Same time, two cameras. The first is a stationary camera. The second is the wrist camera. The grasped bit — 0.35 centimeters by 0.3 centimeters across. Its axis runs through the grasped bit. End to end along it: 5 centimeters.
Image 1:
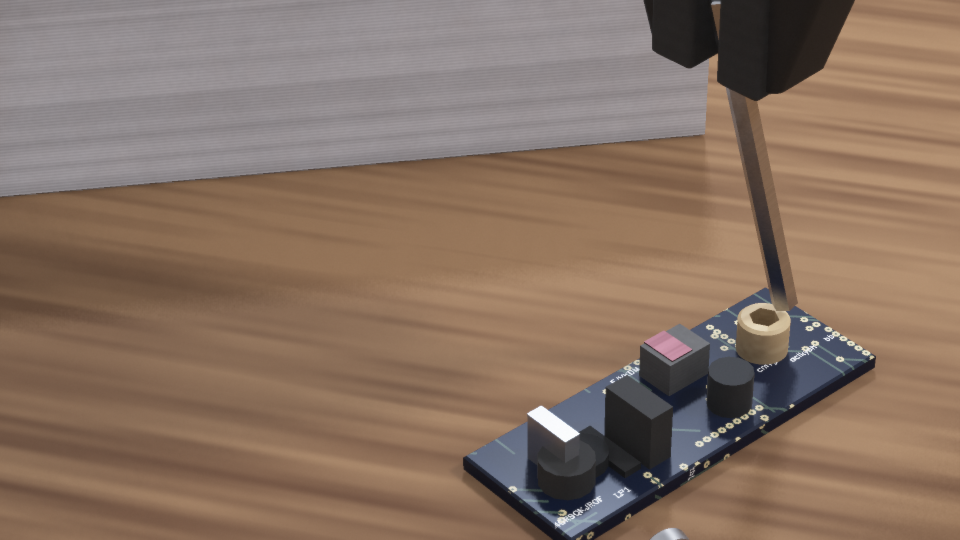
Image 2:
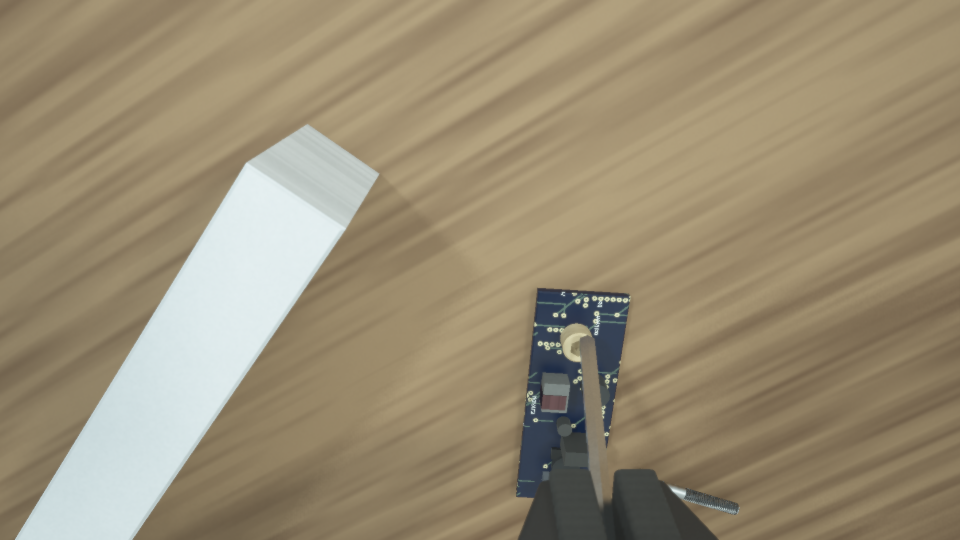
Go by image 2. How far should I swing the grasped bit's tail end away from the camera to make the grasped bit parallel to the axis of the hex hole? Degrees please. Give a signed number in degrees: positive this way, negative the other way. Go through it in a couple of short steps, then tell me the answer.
Tip at x=586, y=340
30 mm back along its center line: x=596, y=452
If it were straight, that would be at x=614, y=419
The difference has a component of 29.9 px away from the camera
At about 5.01 px/mm, that's 29.9 / 5.01 = 6.0 mm
Its tail end leans asin(6.0 / 30) = 12° that way, so its tip points toward the camera
Answer: -12
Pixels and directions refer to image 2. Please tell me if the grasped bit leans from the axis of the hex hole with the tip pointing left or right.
right
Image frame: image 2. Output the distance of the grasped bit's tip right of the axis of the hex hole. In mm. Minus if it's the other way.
2.0
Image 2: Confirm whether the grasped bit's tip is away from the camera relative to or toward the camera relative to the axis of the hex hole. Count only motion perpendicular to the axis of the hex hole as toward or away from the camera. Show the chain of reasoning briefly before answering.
Image 2: tip at x=586, y=340, hex hole at x=579, y=348
Image 1: tip at x=785, y=303, hex hole at x=764, y=317
Let g be the gap along the axis, d the offset away from image 2's camera, and s the offset to the right in image 2
s ≈ 2.0 mm
In image 2 it looks -1.1 mm out along the axis: 0.47 g + 0.88 d - 0.01 s = -1.1
In image 1 it looks 1.9 mm out along the axis: 0.8 g - 0.58 d - 0.19 s = 1.9
Solving: g = 1.4 mm, d = -2.0 mm
Answer: toward
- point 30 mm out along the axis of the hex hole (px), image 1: x=779, y=121
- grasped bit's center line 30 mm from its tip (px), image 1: x=748, y=128
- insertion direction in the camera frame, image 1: [0.01, 0.81, 0.59]
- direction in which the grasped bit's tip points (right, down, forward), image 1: [0.24, 0.71, 0.66]
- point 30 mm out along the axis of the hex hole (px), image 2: x=604, y=427
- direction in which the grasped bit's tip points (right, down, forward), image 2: [0.08, -0.56, 0.83]
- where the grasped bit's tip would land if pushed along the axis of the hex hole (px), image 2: x=585, y=337
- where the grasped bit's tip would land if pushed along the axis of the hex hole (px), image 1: x=784, y=312
